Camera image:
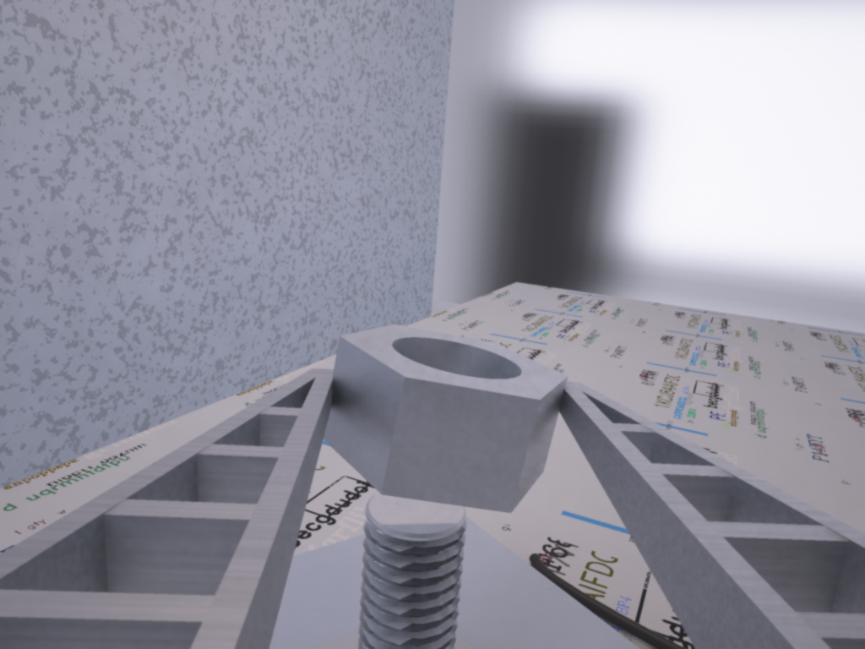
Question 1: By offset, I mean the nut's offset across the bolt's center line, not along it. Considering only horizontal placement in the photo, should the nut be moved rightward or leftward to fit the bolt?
It should be moved leftward.

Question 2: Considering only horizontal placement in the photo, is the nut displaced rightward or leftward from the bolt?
It's displaced rightward.

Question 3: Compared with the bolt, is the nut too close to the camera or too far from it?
Too close

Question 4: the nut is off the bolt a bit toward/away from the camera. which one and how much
toward, 17.0 mm

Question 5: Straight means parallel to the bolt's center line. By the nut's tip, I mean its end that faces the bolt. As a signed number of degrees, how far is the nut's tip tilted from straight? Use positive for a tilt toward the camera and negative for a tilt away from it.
+3°

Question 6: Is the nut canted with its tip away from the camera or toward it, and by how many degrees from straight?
Tip toward the camera, 3°

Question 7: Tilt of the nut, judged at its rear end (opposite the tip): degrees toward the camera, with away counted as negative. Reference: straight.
-3°

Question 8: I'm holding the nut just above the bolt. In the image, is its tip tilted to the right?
No

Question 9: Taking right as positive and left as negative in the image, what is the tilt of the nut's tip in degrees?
-8°
